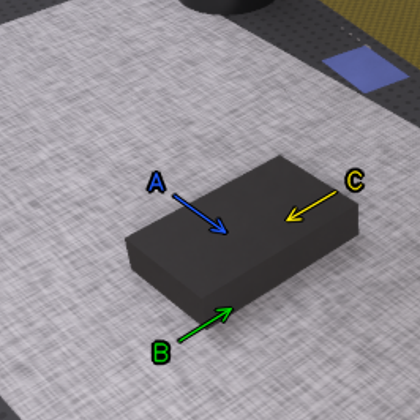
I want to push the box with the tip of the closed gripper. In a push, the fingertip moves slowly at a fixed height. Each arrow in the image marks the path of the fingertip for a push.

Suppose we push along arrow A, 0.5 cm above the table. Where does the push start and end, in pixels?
From (174, 195) to (225, 232)

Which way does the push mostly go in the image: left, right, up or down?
right

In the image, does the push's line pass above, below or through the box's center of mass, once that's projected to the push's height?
Through it

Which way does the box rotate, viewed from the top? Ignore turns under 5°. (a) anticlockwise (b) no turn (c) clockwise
b
